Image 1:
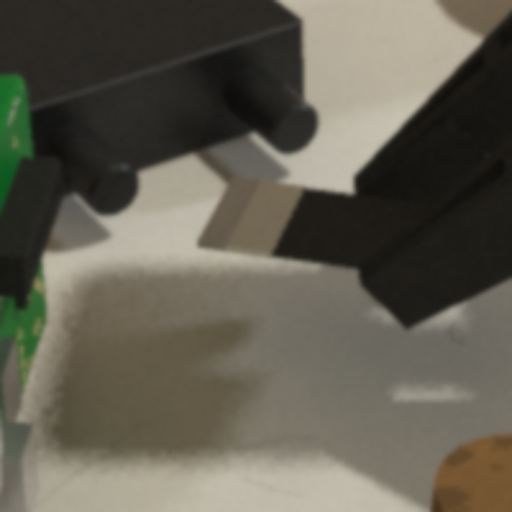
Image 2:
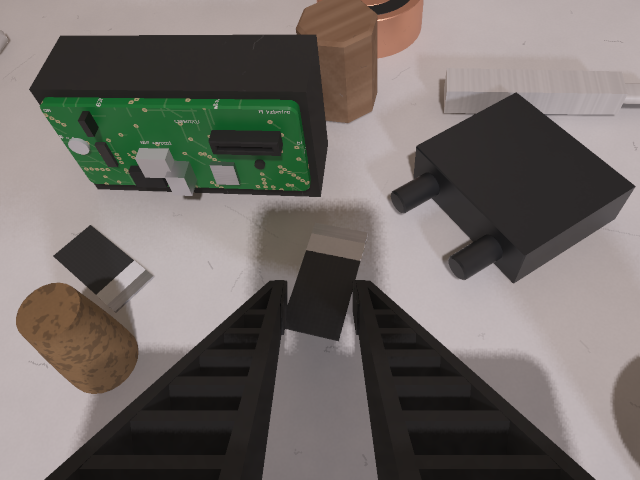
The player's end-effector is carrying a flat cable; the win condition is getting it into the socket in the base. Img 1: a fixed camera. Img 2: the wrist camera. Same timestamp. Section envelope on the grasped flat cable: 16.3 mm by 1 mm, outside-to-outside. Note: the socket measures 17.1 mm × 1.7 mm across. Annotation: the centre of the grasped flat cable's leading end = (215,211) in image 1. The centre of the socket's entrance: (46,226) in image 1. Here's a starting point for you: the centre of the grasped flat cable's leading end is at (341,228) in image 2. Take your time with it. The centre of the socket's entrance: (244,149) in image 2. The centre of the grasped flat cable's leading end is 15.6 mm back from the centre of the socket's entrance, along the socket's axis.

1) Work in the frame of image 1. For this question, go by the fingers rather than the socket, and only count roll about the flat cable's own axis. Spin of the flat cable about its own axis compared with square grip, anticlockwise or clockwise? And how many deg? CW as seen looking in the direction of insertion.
Anticlockwise, 4°
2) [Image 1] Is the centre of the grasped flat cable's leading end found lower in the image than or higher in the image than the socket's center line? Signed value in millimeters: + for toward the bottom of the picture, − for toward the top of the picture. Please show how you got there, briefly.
Tip at (215,211), socket at (46,226)
Gap along the axis ≈ 15.6 mm
Pushed straight in, it lands at (99,206)
Its miss has a component of 22.7 px toward the top of the picture
Scale that way ≈ 7.95 px/mm
Offset = 22.7 / 7.95 = 2.9 mm
Answer: -2.9
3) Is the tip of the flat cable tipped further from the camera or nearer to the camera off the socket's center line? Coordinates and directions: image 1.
Further
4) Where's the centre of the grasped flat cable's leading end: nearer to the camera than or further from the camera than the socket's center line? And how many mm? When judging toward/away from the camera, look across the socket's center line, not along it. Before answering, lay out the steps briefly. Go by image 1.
Image 1: tip at (215,211), socket at (46,226)
Image 2: tip at (341,228), socket at (244,149)
Let g be the gap along the axis, d the offset away from image 1's camera, and s the offset downward in image 1
s ≈ -2.9 mm
In image 1 it looks 22.2 mm out along the axis: 0.98 g + 0.21 d = 22.2
In image 2 it looks 33.5 mm across the axis (right is positive): 0.97 d - 0.23 s = 33.5
Solving: g = 15.4 mm, d = 33.8 mm
Answer: Further, 33.8 mm
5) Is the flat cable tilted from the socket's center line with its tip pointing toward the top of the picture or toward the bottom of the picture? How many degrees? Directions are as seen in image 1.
Up, 5°
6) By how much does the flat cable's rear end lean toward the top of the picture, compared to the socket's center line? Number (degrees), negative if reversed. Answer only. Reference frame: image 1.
-5
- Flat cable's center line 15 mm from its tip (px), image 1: (326,226)
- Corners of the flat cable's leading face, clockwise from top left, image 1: (232,176), (232,182), (197,247), (196,241)
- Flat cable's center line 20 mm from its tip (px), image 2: (323,285)
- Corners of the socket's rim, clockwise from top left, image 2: (216,146), (272,148), (273,152), (217,150)
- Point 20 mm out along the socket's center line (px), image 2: (231,203)
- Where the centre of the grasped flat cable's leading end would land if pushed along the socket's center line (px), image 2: (345,187)
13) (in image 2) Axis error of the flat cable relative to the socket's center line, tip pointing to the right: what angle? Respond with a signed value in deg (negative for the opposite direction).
9
